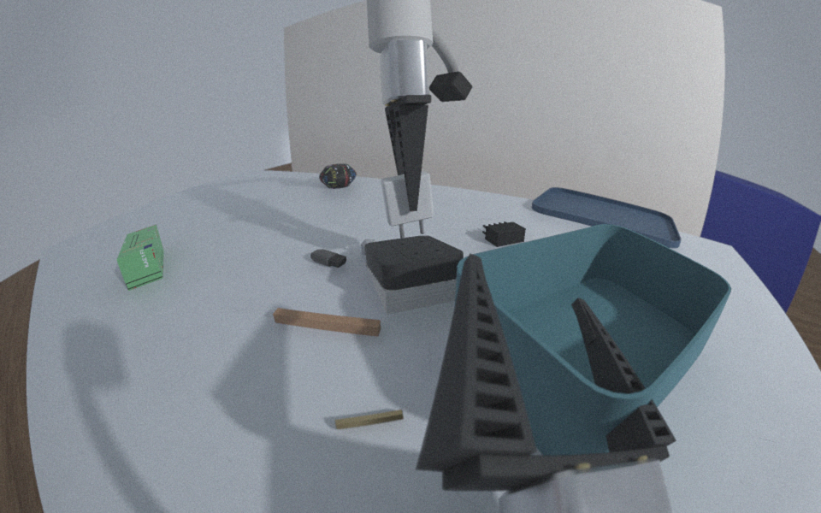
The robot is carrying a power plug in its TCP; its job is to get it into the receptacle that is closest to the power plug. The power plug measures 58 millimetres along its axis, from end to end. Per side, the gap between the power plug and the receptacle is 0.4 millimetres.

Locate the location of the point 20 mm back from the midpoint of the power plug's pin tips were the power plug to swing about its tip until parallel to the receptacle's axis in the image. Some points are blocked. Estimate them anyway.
(411, 214)
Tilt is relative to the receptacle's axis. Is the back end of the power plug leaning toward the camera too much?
Yes
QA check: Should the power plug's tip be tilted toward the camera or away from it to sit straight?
The tip should be tilted 16° toward the camera.
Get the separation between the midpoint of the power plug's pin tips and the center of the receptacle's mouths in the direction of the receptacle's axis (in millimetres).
7.3 mm
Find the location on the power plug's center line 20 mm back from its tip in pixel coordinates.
(410, 216)
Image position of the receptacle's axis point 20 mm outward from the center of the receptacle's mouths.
(409, 222)
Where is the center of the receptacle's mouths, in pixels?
(410, 243)
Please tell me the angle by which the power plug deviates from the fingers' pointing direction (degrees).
10 degrees
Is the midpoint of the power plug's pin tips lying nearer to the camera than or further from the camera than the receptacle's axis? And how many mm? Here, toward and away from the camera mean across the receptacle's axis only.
Unclear from this view: probably between 17.0 mm nearer and 2.0 mm further. A closer look or another angle would help.
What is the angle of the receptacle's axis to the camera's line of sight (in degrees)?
78 degrees
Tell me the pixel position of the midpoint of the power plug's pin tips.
(412, 235)
